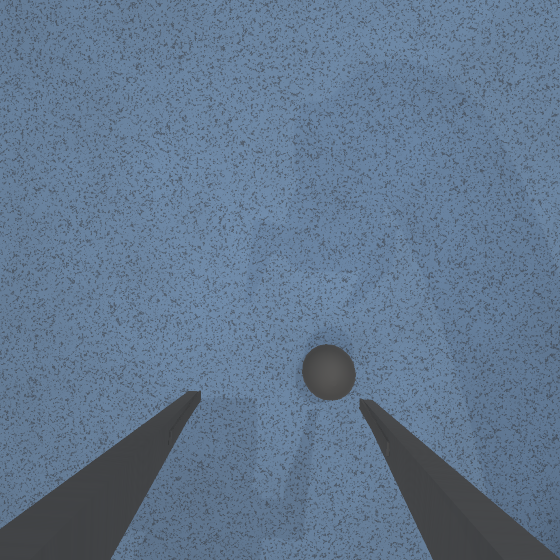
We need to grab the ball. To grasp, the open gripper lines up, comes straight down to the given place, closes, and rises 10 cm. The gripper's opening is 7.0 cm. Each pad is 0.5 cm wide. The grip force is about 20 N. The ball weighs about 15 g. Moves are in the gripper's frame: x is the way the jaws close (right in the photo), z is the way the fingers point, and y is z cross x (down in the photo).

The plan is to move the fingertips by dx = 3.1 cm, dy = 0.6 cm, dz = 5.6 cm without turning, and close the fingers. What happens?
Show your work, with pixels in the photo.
Open fingertips: [275, 364] and [377, 369]
Their height above the table: 2.0 cm
Way in: clear.
The fingers overlap it by 1.6 cm from their tips.
Width at the pads: 3.5 cm
Once gripped, the pads press on it about 10° from head-on.
Weight: about 15 g
Center of mass: [328, 371], 0.4 cm horizontally from the middle of where it's gripped
The pads can hold that.
Answer: It's held firmly, and lifts cleanly.
